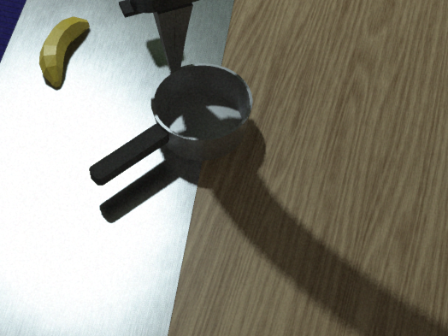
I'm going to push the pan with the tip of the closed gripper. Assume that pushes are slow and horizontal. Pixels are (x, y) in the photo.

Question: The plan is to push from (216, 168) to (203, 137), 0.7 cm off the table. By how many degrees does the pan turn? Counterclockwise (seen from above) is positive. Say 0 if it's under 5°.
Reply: 0
